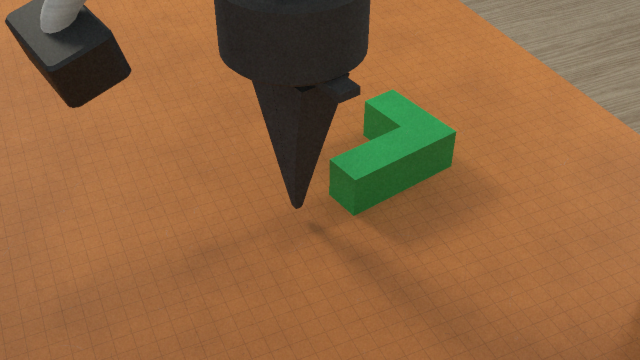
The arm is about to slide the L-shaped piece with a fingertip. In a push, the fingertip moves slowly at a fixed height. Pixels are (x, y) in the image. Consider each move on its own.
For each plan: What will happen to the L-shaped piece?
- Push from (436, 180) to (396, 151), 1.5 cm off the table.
It slides along with almost no turn.
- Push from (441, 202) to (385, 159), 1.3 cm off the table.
It slides, and turns clockwise by about 10° (seen from above).
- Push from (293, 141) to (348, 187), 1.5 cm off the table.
It slides, and turns counterclockwise by about 20° (seen from above).
